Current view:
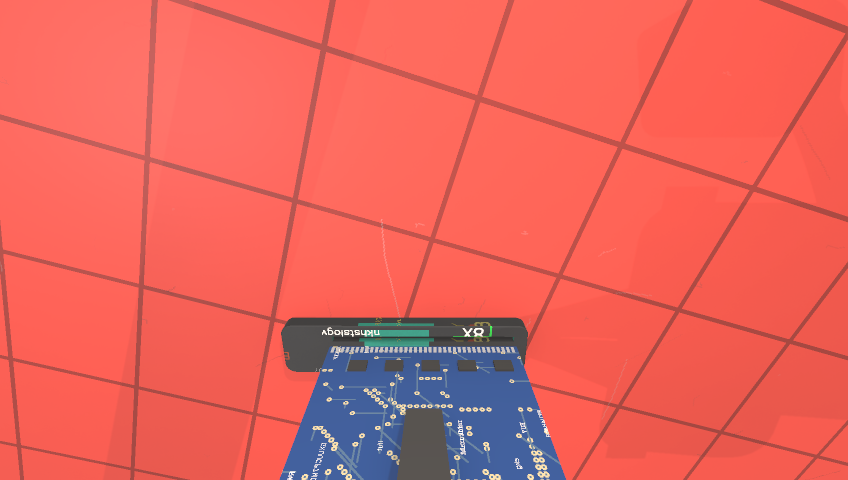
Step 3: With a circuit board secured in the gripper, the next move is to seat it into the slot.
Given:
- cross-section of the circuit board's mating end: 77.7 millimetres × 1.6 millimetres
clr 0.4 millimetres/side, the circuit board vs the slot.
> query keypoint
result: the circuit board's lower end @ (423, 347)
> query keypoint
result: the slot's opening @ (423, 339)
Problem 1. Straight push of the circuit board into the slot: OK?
Yes. It's lined up and straight, so slide it straight in.
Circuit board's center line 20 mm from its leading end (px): (423, 381)
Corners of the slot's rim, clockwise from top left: (334, 336), (512, 336), (511, 341), (334, 341)
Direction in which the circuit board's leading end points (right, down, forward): [0.00, -0.35, 0.94]
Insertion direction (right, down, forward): [0.00, -0.35, 0.94]
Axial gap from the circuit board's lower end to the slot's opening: 6.2 mm
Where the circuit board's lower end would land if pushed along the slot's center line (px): (423, 339)
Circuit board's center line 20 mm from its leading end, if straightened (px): (422, 381)
